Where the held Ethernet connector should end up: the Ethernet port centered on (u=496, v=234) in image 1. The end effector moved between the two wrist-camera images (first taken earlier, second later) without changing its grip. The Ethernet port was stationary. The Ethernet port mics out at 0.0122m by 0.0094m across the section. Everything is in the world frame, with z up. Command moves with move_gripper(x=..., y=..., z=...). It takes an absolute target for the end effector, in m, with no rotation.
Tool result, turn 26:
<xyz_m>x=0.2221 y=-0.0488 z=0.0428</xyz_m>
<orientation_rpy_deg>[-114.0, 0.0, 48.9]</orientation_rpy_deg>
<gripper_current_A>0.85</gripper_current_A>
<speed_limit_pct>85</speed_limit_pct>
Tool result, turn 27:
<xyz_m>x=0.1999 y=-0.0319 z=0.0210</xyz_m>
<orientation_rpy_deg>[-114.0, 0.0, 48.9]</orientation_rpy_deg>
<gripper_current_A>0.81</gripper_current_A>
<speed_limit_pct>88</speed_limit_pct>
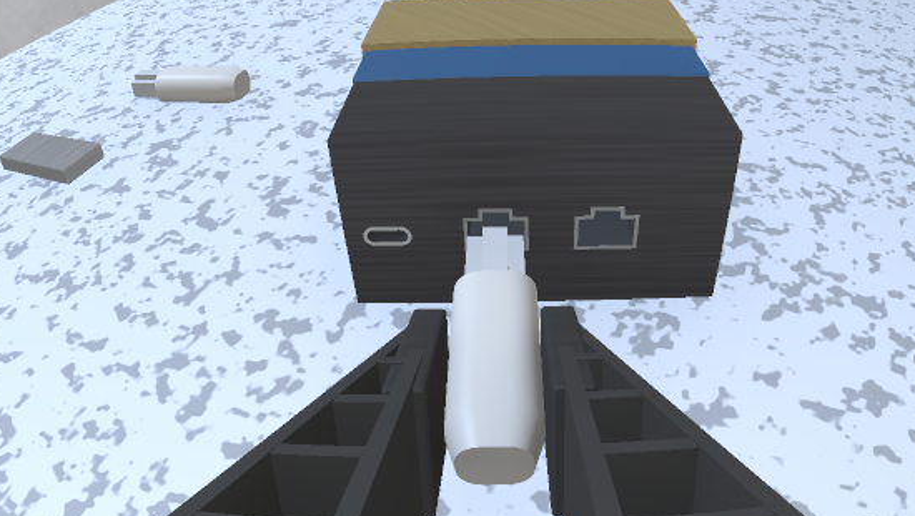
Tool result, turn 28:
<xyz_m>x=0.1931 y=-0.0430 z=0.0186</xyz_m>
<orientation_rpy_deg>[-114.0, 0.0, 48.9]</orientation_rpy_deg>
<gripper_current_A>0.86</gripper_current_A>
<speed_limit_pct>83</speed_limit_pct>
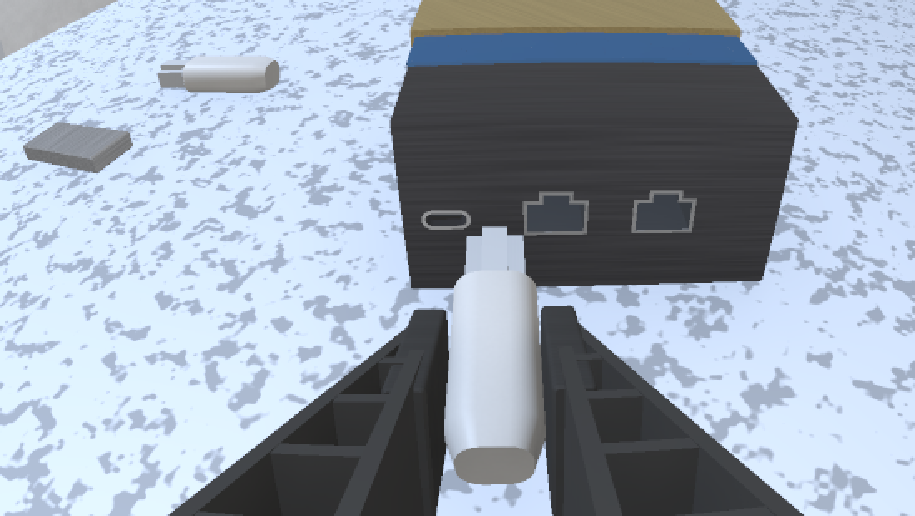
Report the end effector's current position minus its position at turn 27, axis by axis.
x=-0.0068 y=-0.0111 z=-0.0024
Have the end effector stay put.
move_gripper(x=0.1931, y=-0.0430, z=0.0186)
